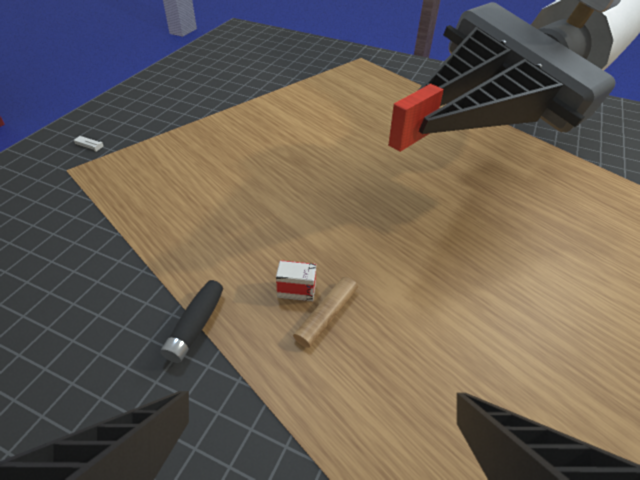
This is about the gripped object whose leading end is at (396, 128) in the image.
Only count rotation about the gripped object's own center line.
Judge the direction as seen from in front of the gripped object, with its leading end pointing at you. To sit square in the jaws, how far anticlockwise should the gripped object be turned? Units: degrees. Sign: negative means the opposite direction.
-13
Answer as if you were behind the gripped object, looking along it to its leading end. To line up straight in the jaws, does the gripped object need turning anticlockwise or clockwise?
anticlockwise
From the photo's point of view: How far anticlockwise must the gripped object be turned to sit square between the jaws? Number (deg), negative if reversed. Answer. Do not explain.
-13
